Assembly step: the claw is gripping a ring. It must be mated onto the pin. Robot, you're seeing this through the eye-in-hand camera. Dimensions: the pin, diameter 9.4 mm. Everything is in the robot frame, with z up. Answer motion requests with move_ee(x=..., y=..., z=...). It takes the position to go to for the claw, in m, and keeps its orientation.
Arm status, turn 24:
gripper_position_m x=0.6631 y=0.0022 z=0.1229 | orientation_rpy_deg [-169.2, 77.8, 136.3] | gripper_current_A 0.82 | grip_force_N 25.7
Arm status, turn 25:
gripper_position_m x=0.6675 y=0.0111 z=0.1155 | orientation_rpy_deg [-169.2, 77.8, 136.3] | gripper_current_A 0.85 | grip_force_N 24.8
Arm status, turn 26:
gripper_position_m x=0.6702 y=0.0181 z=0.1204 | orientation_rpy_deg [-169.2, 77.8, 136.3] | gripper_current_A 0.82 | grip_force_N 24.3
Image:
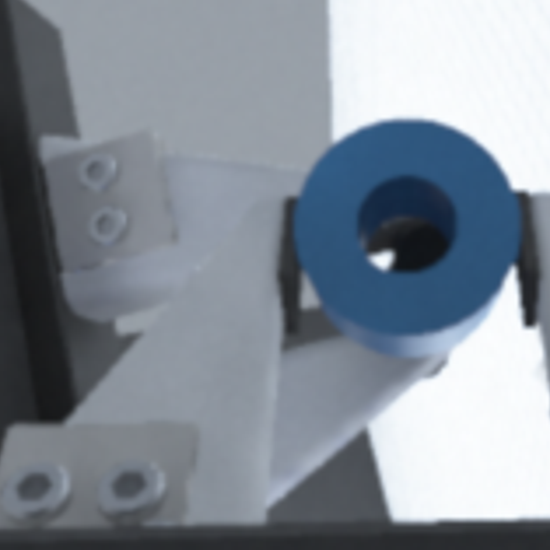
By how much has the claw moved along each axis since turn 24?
x=0.0071 y=0.0159 z=-0.0025
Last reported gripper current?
0.82 A
